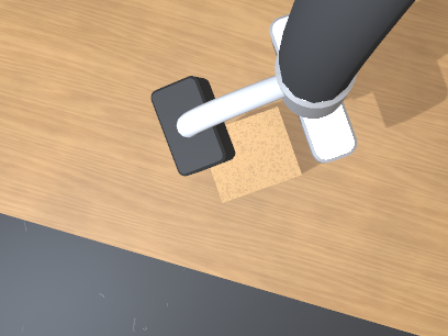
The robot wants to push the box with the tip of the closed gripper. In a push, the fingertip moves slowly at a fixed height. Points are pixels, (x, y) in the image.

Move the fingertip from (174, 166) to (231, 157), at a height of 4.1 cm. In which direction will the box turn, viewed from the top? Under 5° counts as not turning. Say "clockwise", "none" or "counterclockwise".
none
